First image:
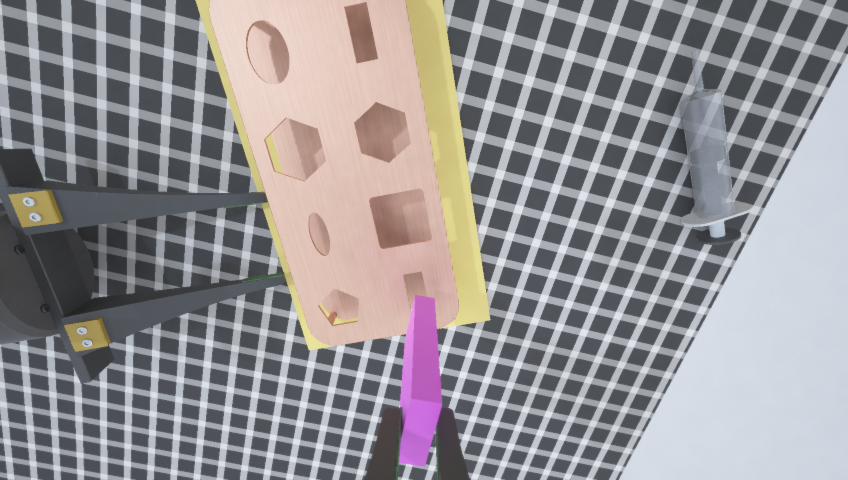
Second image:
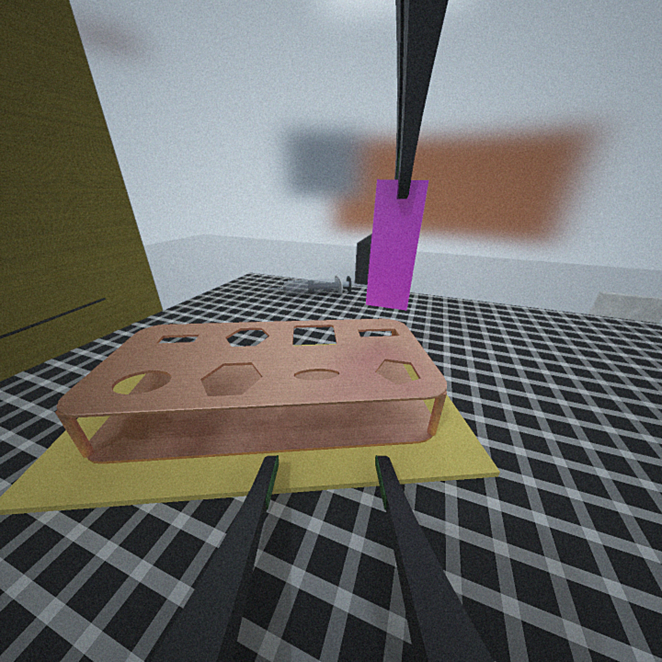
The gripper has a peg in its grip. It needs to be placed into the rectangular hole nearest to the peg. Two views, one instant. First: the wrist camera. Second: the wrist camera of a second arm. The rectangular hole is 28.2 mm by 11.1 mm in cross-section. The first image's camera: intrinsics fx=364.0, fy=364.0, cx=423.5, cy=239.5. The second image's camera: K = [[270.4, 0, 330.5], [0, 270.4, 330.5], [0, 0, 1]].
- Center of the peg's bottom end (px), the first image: (419, 319)
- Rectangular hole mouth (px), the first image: (417, 295)
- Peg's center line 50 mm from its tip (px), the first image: (418, 383)
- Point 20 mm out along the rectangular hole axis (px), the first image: (416, 311)
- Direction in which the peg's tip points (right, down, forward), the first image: [-0.01, -0.31, 0.95]
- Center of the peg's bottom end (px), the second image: (386, 304)
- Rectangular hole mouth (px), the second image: (378, 332)
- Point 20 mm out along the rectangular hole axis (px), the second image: (381, 306)
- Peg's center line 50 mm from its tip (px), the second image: (396, 227)
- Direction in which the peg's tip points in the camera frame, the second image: [-0.02, 0.88, 0.47]
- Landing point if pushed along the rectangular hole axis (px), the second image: (383, 331)
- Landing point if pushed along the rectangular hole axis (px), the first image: (419, 301)

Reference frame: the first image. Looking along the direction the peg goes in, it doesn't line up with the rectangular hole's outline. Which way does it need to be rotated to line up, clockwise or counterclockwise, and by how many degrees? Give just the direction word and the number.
counterclockwise 23

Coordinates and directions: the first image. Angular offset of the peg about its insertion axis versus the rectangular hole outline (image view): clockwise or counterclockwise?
clockwise

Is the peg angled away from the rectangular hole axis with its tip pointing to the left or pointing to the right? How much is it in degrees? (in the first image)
0°

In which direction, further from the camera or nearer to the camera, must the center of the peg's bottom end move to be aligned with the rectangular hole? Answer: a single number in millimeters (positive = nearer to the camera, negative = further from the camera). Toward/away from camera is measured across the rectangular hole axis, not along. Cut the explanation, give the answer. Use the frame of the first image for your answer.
3.9

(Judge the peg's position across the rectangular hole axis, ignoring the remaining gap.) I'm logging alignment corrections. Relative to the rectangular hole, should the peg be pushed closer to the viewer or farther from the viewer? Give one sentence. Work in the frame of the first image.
It should be pushed closer to the viewer.

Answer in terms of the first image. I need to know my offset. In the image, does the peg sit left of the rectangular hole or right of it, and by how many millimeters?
Right of it, 1.8 mm

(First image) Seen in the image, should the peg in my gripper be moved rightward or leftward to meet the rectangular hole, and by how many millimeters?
Leftward, 1.8 mm

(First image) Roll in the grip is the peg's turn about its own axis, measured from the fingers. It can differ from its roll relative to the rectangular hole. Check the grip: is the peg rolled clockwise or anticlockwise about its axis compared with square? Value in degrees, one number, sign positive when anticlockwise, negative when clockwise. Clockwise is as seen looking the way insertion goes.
-12
